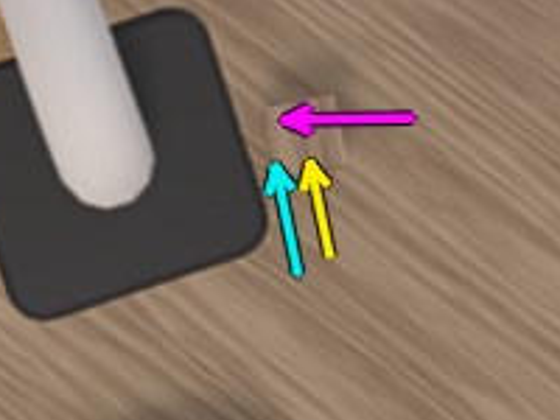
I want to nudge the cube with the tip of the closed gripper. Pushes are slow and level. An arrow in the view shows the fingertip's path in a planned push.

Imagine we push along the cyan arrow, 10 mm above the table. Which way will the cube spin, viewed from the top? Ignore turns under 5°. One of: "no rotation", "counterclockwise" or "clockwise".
clockwise
